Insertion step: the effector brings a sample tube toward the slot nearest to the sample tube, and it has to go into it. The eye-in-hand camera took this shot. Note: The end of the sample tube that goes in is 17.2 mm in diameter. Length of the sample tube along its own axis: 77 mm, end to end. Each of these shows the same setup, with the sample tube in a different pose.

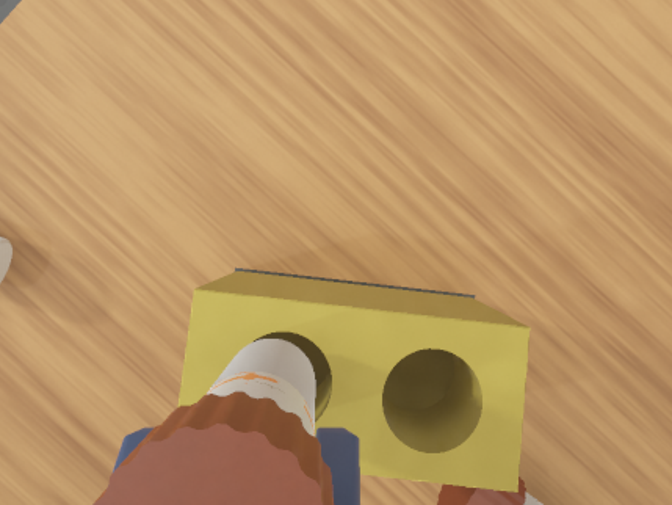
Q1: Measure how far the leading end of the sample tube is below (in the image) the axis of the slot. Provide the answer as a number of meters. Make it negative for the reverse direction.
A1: -0.0011
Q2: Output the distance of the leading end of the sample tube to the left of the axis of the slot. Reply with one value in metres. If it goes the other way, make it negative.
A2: 0.0017
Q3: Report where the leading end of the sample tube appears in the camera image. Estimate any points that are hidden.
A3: [270, 384]

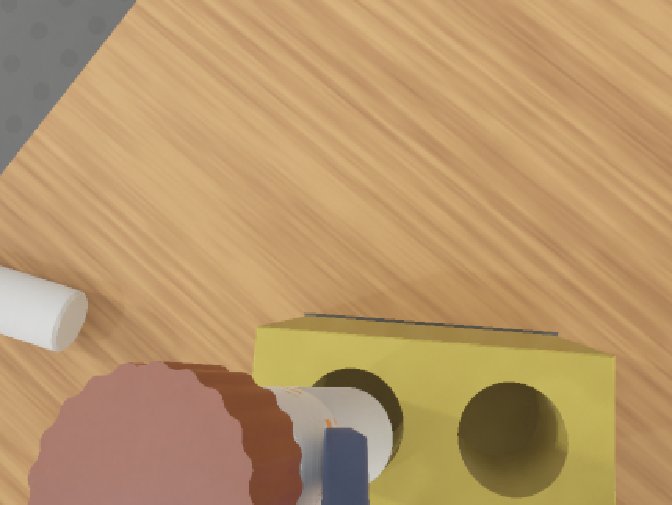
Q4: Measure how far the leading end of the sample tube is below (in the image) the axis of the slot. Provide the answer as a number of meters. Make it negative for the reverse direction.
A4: 0.0018
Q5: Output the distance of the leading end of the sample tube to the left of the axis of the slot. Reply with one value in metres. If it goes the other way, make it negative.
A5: 0.0002
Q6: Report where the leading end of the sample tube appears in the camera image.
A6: [347, 436]

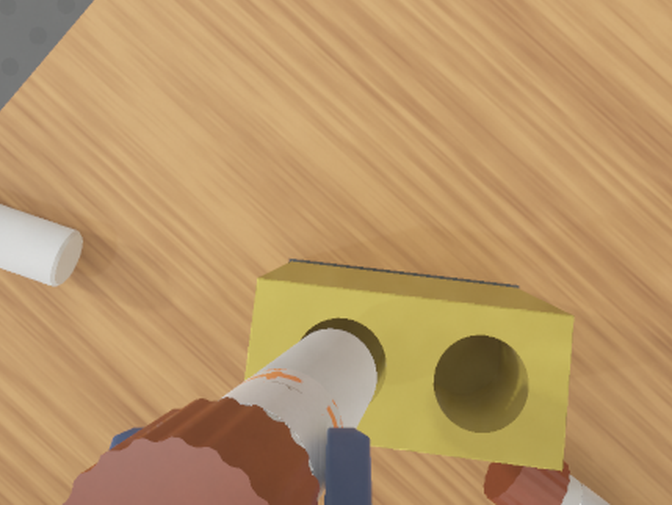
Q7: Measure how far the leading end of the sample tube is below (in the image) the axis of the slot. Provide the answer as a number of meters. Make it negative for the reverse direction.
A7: -0.0018
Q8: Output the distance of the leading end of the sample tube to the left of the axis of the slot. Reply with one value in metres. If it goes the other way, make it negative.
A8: 0.0005
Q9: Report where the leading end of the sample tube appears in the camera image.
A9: [332, 374]

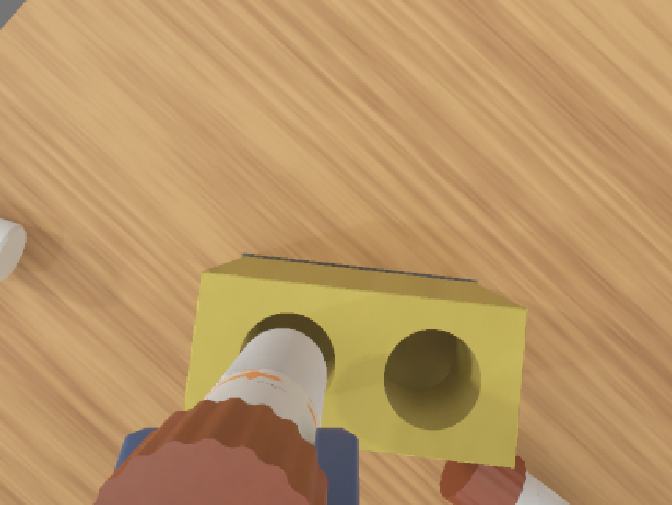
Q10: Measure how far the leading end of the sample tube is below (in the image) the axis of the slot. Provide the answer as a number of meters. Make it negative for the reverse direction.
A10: 0.0000
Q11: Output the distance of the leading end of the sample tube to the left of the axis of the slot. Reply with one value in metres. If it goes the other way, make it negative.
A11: 0.0000
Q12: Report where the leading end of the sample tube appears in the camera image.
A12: [282, 373]

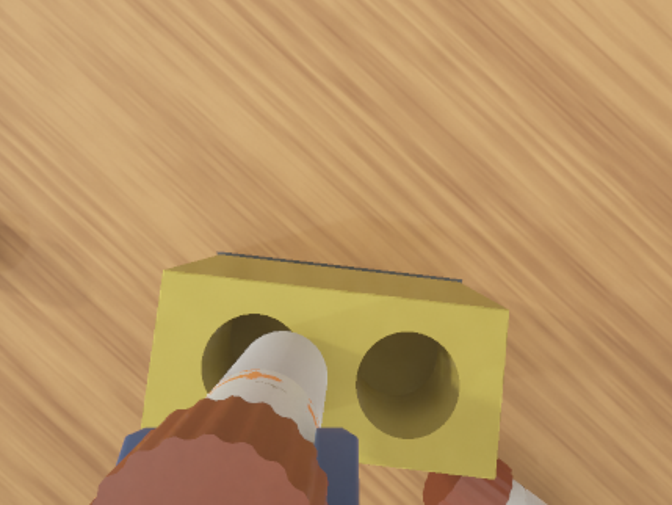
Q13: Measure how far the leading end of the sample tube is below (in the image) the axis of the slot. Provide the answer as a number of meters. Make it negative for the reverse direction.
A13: 0.0015
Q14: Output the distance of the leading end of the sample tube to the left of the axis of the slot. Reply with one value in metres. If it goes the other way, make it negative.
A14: -0.0059
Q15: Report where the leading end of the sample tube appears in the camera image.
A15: [282, 376]
